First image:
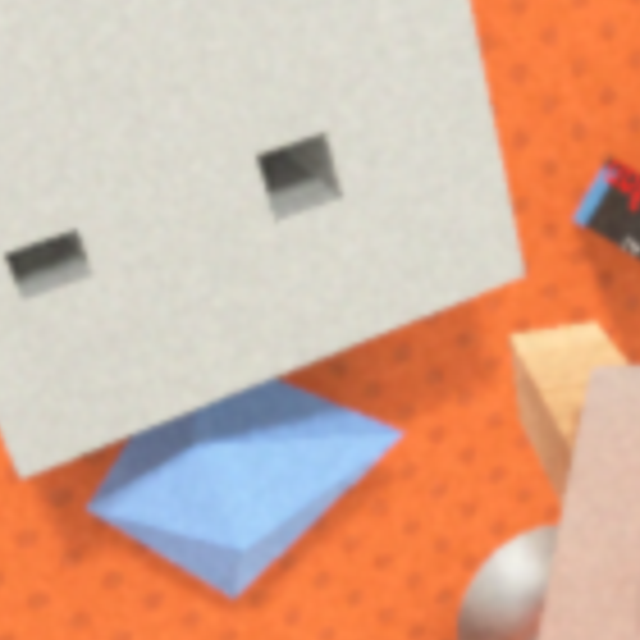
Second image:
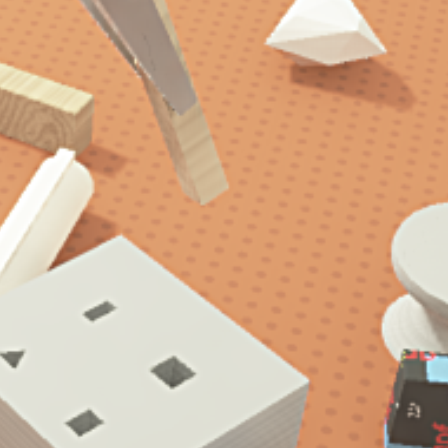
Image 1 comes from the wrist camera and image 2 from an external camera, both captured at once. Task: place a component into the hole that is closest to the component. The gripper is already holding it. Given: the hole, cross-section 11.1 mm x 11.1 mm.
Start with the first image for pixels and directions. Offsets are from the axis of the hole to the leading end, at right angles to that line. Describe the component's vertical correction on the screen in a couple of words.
Move it up
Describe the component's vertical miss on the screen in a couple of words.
Too far down
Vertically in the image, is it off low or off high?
Low
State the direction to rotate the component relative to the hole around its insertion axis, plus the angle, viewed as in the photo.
counterclockwise, 7.6°
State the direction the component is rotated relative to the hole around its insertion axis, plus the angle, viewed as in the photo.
clockwise, 7.6°
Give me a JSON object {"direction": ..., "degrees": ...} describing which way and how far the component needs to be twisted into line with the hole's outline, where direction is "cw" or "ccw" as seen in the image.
{"direction": "ccw", "degrees": 7.6}
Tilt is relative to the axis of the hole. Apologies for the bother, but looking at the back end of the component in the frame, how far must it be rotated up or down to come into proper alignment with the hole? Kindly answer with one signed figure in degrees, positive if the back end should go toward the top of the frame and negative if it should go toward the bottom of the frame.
-9.6°
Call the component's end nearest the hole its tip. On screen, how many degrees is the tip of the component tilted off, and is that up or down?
9.6°, down
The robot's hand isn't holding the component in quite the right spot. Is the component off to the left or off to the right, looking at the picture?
It's off to the right.
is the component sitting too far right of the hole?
yes
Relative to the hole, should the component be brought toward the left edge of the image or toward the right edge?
It should be brought toward the left edge.
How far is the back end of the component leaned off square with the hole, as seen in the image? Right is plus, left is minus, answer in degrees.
-18.5°
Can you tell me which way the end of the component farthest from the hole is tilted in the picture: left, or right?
Left
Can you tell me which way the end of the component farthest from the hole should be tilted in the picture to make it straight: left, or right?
Right
